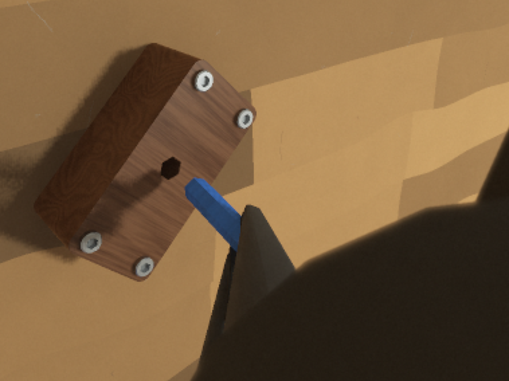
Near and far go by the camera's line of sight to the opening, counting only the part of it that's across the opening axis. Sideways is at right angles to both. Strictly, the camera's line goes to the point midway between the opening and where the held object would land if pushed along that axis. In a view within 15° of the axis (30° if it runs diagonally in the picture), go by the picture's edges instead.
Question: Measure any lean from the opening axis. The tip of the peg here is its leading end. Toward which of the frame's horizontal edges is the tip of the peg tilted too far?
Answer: Toward the top edge

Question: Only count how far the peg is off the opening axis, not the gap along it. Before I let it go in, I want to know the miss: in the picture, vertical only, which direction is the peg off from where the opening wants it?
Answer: Down

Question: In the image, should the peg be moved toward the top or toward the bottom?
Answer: Top

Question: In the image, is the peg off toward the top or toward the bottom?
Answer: Bottom

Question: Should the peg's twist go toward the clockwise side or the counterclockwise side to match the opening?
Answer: clockwise

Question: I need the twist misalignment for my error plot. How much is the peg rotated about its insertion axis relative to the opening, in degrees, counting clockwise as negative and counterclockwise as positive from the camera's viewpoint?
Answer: 22°
